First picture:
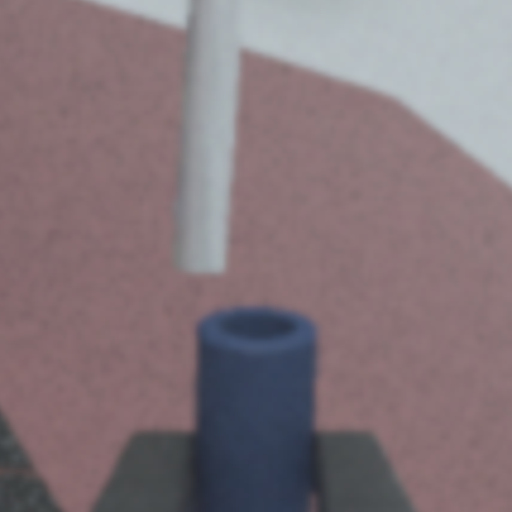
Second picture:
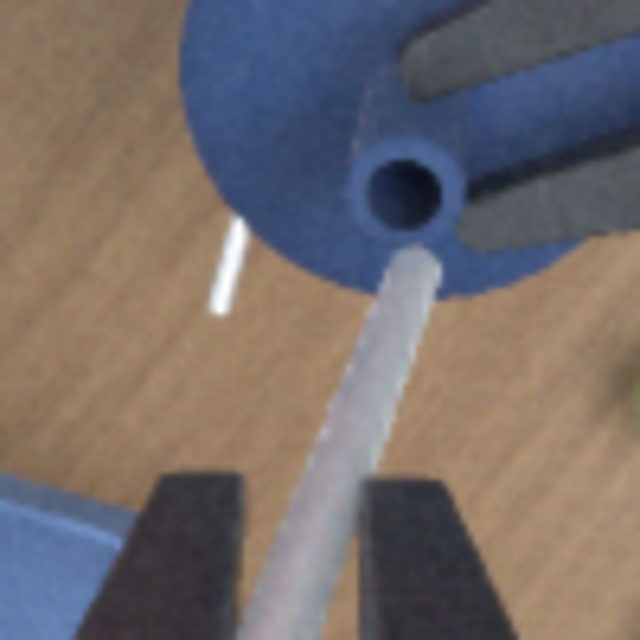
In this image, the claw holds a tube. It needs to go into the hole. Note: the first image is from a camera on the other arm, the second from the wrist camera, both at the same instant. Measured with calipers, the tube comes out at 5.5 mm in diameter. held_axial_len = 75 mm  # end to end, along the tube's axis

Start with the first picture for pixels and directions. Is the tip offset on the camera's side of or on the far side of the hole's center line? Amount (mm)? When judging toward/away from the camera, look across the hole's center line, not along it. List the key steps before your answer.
The first picture: tip at [198, 267], hole at [257, 325]
The second picture: tip at [414, 271], hole at [404, 195]
Let g be the gap along the axis, d the offset away from the first picture's camera, and s the offset to the right in the first picture
s ≈ -6.3 mm
In the first picture it looks 5.9 mm out along the axis: 0.94 g + 0.34 d + 0.01 s = 5.9
In the second picture it looks 2.1 mm across the axis (right is positive): -0.9 d - 0.44 s = 2.1
Solving: g = 6.1 mm, d = 0.7 mm
Final answer: 0.7 mm to the far side
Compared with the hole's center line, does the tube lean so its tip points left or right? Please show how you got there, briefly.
Tip at [198, 267]
20 mm back along its center line: [211, 74]
If it were straight, that would be at [201, 75]
The difference has a component of 9.3 px right
At about 9.96 px/mm, that's 9.3 / 9.96 = 0.9 mm
Its tail end leans asin(0.9 / 20) = 3° that way, so its tip points left
Final answer: Left
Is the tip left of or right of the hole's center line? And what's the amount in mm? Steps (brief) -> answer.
Tip at [198, 267], hole at [257, 325]
Gap along the axis ≈ 6.1 mm
Pushed straight in, it lands at [197, 322]
Its miss has a component of 59.8 px left
Scale that way ≈ 9.55 px/mm
Offset = 59.8 / 9.55 = 6.3 mm
Final answer: 6.3 mm left
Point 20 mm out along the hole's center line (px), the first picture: [262, 137]
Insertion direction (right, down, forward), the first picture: [-0.03, 0.96, 0.29]
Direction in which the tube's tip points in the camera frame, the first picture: [-0.07, 0.98, 0.21]
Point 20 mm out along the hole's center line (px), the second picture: [394, 268]
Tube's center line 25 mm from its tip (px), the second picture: [377, 372]
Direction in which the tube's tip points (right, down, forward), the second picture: [0.18, -0.36, 0.91]
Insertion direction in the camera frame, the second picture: [0.09, -0.38, 0.92]
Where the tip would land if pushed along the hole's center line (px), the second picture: [417, 249]
